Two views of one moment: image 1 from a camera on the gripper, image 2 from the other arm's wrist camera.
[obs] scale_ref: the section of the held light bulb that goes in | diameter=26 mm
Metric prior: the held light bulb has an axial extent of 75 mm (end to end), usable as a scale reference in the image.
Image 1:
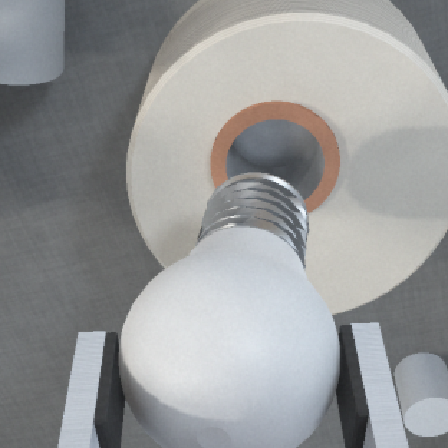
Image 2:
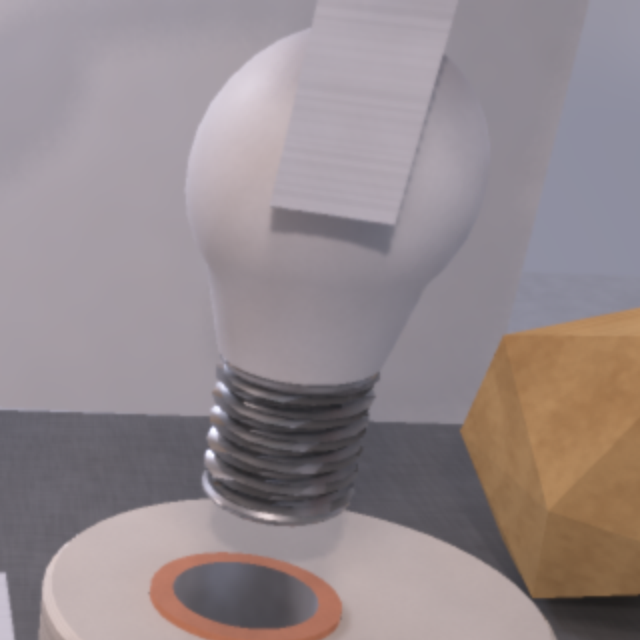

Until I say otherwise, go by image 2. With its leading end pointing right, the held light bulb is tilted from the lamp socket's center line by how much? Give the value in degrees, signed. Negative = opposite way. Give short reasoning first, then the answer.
Leading end at (274, 491)
30 mm back along its center line: (304, 328)
If it were straight, that would be at (302, 321)
The difference has a component of 2.5 px right
At about 6.48 px/mm, that's 2.5 / 6.48 = 0.4 mm
Its tail end leans asin(0.4 / 30) = 1° that way, so its leading end points left
Answer: -1
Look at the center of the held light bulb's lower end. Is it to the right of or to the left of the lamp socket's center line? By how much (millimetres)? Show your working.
Leading end at (274, 491), lamp socket at (244, 593)
Gap along the axis ≈ 23.1 mm
Pushed straight in, it lands at (255, 607)
Its miss has a component of 12.2 px right
Scale that way ≈ 5.62 px/mm
Offset = 12.2 / 5.62 = 2.2 mm
Answer: 2.2 mm right
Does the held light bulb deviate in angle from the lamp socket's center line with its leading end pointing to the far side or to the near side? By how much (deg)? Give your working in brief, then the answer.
Leading end at (274, 491)
30 mm back along its center line: (304, 328)
If it were straight, that would be at (302, 321)
The difference has a component of 5.1 px to the near side
At about 1.68 px/mm, that's 5.1 / 1.68 = 3.0 mm
Its tail end leans asin(3.0 / 30) = 6° that way, so its leading end points to the far side
Answer: 6° to the far side
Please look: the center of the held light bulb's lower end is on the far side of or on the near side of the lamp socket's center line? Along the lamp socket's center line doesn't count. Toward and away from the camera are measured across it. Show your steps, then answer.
Image 2: leading end at (274, 491), lamp socket at (244, 593)
Image 1: leading end at (257, 216), lamp socket at (275, 166)
Let g be the gap along the axis, d the offset away from image 2's camera, and s the offset to the right in image 2
s ≈ 2.2 mm
In image 2 it looks 18.4 mm out along the axis: 0.89 g + 0.46 d = 18.4
In image 1 it looks -4.7 mm across the axis (right is positive): 1.0 d - 0.04 s = -4.7
Solving: g = 23.1 mm, d = -4.6 mm
Answer: Near side
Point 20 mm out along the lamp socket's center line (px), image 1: (276, 202)
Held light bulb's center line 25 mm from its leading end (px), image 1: (246, 274)
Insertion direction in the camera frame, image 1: [0.02, -0.63, 0.77]
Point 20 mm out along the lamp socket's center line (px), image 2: (260, 495)
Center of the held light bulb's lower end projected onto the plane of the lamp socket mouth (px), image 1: (257, 174)
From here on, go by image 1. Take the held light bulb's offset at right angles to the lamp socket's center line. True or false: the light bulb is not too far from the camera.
False
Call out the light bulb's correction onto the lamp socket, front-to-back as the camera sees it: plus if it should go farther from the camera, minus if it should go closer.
-2.1 mm
